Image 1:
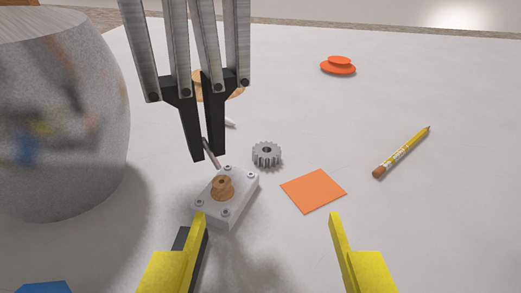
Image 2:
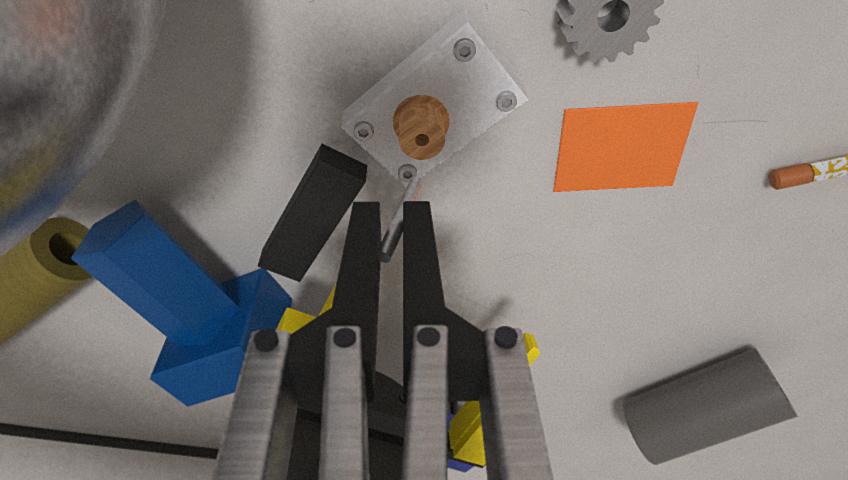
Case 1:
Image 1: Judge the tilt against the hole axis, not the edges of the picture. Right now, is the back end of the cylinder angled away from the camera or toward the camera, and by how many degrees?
Toward the camera, 9 degrees
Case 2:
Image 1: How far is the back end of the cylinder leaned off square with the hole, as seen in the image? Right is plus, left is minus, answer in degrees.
-15°
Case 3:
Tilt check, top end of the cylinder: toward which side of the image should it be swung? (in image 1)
Right
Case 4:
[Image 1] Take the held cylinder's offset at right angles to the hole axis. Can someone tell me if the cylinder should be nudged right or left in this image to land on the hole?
It should be nudged right.
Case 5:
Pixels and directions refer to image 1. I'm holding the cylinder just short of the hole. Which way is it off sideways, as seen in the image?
Left.
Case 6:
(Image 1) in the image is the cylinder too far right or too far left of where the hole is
too far left
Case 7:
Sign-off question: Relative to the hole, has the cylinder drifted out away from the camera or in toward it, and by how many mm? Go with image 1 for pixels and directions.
In toward the camera, 4.0 mm
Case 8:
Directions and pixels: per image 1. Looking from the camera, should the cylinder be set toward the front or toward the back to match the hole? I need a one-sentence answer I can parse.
It should be set toward the back.
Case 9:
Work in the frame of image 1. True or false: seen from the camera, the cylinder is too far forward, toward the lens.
True
